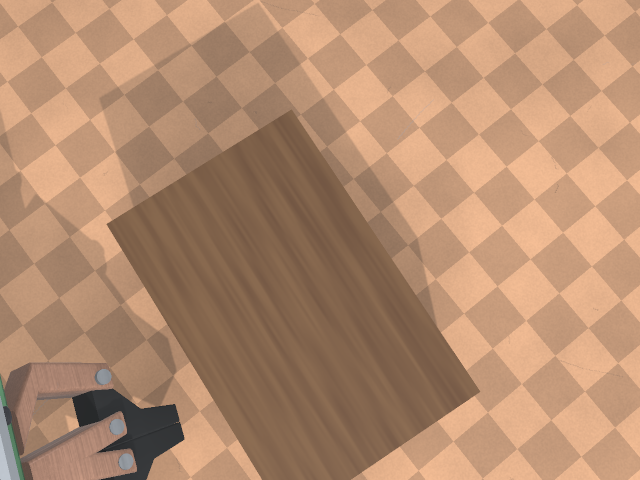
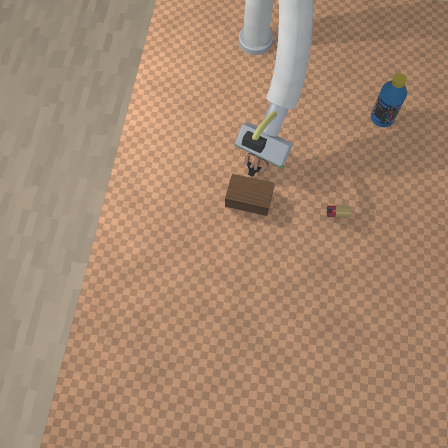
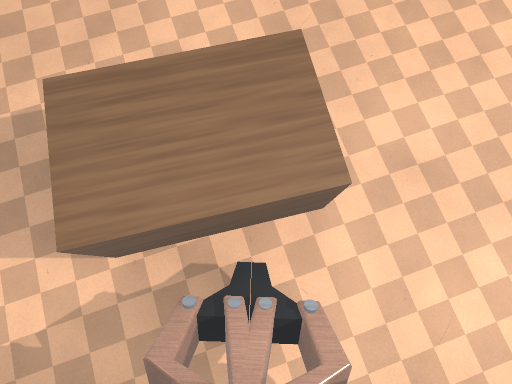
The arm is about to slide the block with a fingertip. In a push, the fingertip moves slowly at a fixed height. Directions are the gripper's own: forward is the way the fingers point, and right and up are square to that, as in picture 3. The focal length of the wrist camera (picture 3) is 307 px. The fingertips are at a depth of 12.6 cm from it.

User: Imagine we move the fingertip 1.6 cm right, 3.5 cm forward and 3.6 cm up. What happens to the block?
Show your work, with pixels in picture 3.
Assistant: The push goes from (251, 274) to (290, 161).
In picture 3, it goes mostly up.
The center of mass is at (201, 152). Projected to the push's height, it's at (204, 158).
The push's line passes right of the center of mass.
Pushing up, right of the center of mass, turns it counterclockwise.
Answer: It slides, and turns counterclockwise by about 25° (seen from above).

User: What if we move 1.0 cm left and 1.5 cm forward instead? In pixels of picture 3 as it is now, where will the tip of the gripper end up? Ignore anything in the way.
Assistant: (229, 250)
